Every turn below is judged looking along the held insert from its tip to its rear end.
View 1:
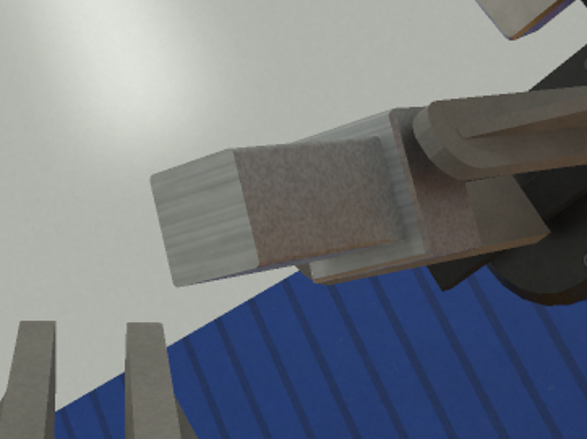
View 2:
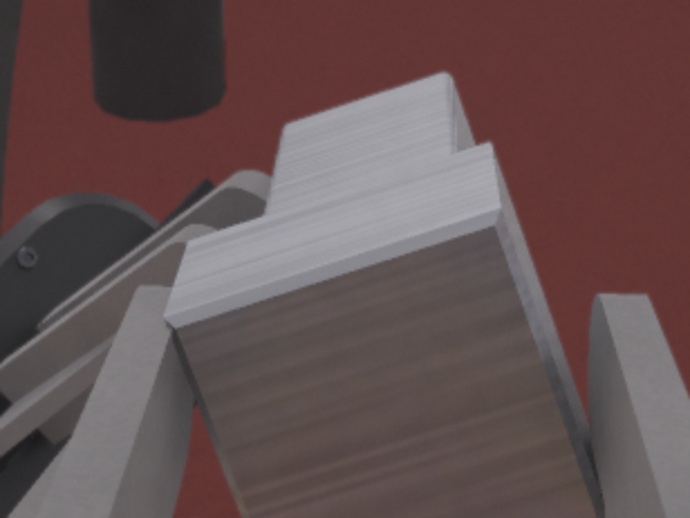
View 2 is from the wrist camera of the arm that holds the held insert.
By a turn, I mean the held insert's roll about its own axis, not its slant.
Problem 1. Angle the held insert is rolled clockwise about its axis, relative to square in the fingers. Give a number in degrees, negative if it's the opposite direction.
+20
